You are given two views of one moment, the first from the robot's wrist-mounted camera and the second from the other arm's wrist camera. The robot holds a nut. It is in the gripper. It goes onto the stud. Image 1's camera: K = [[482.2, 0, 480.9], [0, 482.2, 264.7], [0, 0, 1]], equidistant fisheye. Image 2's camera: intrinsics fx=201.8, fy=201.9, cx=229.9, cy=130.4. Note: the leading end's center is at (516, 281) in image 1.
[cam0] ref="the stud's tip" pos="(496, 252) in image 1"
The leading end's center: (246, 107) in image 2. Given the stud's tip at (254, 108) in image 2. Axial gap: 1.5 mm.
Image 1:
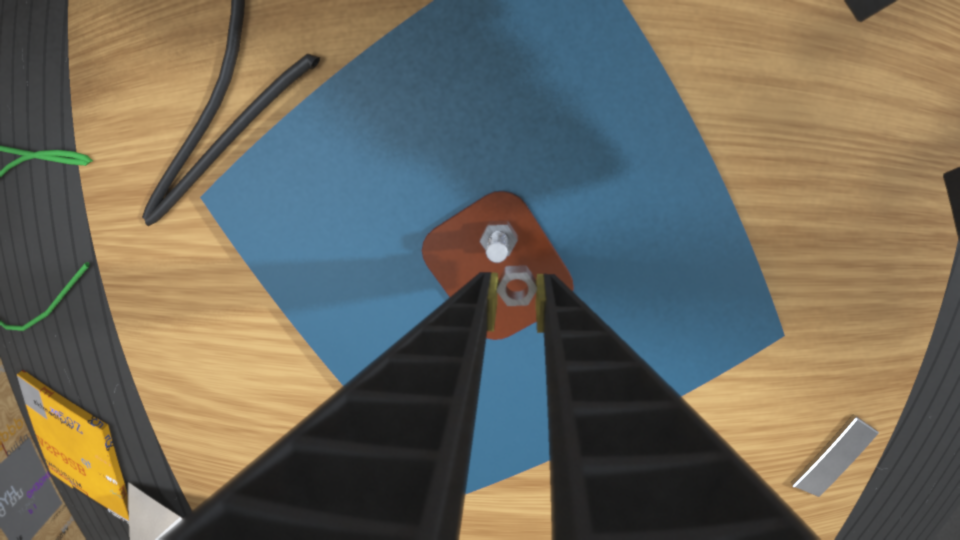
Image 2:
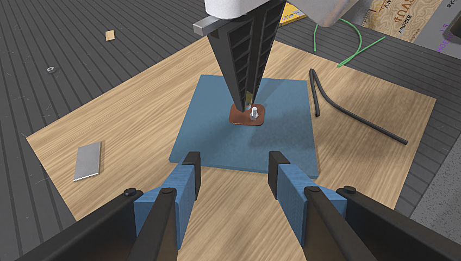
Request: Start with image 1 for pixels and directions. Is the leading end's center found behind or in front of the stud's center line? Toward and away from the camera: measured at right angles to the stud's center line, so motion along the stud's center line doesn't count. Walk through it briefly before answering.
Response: Image 1: leading end at (516, 281), stud at (496, 252)
Image 2: leading end at (246, 107), stud at (254, 108)
Let g be the gap along the axis, d the offset away from image 1's camera, and s the offset to the right in image 1
s ≈ 6.1 mm
In image 1 it looks 6.9 mm out along the axis: 0.32 g + 0.94 d - 0.07 s = 6.9
In image 2 it looks 0.9 mm out along the axis: 0.7 g + 0.45 d - 0.56 s = 0.9
Solving: g = 1.5 mm, d = 7.3 mm
Answer: behind
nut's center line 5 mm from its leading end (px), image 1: (517, 289)
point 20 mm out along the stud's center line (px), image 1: (492, 280)
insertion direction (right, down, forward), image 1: [0.08, -0.35, 0.94]
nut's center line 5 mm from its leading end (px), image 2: (246, 104)
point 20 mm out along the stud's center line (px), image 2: (255, 95)
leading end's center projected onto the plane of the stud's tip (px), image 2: (246, 108)
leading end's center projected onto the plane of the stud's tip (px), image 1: (516, 279)
